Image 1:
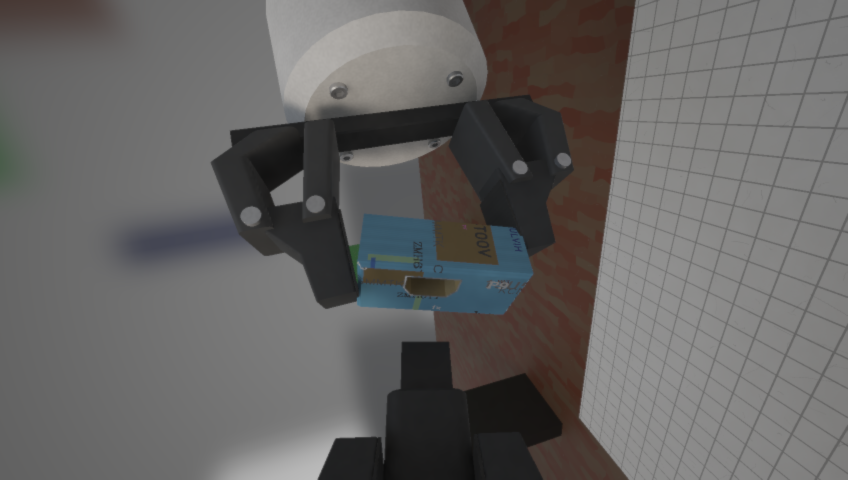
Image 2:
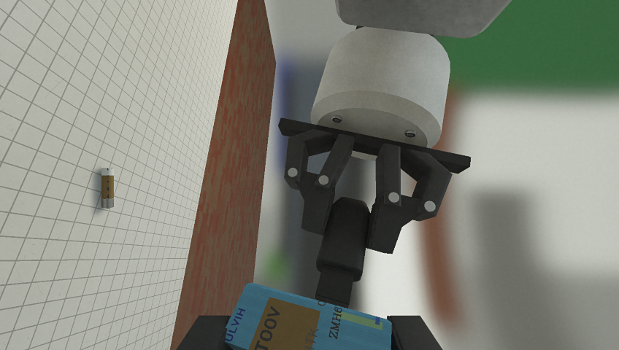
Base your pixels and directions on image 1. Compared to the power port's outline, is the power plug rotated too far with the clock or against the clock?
against

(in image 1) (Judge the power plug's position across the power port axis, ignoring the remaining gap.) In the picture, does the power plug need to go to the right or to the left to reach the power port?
It needs to go to the right.

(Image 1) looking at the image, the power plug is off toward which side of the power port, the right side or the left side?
the left side

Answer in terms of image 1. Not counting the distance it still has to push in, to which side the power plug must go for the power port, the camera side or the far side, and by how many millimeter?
To the camera side, 18 mm.
